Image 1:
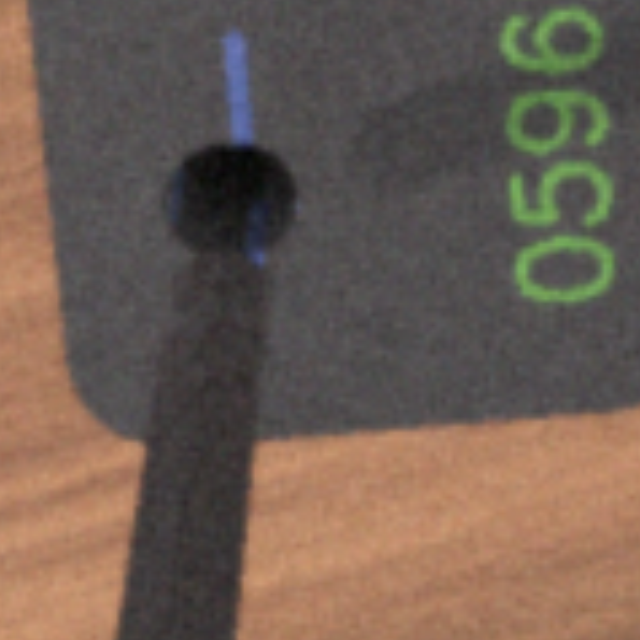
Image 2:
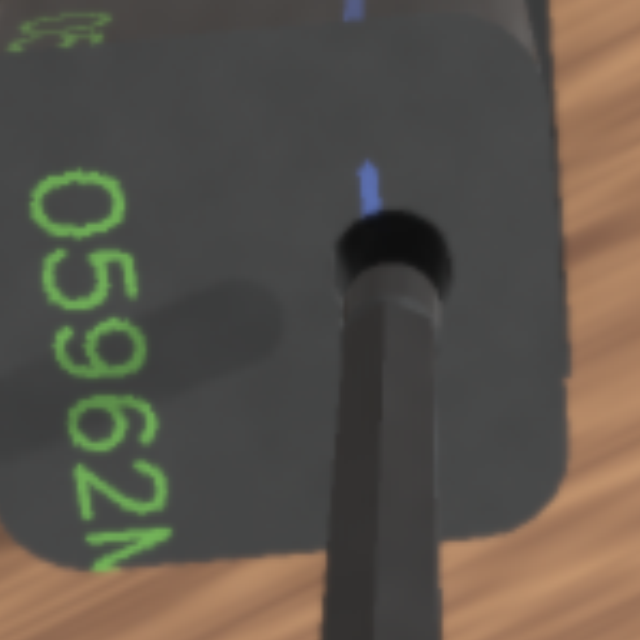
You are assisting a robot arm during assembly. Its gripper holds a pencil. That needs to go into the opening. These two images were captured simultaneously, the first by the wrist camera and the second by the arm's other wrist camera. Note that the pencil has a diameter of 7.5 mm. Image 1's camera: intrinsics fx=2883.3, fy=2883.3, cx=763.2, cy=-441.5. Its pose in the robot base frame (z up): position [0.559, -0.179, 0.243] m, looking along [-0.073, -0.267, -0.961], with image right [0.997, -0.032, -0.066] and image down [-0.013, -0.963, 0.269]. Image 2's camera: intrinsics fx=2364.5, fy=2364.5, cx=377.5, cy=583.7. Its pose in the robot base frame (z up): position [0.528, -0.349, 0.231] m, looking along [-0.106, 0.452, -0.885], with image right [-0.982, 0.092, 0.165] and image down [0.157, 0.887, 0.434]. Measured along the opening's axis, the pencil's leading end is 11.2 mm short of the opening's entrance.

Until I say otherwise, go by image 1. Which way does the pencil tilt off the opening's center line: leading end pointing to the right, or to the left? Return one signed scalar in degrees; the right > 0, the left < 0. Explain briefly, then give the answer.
Leading end at (221, 288)
30 mm back along its center line: (189, 537)
If it were straight, that would be at (182, 530)
The difference has a component of 8.0 px to the right
At about 16.15 px/mm, that's 8.0 / 16.15 = 0.5 mm
Its tail end leans asin(0.5 / 30) = 1° that way, so its leading end points to the left
Answer: -1
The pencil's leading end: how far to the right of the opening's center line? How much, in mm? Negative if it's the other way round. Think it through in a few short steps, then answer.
Leading end at (221, 288), opening at (232, 202)
Gap along the axis ≈ 11.2 mm
Pushed straight in, it lands at (233, 214)
Its miss has a component of 2.0 px to the right
Scale that way ≈ 13.26 px/mm
Offset = 2.0 / 13.26 = 0.2 mm
Answer: 0.2
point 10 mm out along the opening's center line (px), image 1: (222, 268)
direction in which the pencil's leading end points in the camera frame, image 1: [-0.11, -0.28, 0.95]
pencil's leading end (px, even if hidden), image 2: (391, 305)
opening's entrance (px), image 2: (391, 269)
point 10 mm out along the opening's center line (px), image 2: (392, 311)
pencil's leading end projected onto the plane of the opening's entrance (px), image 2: (391, 257)
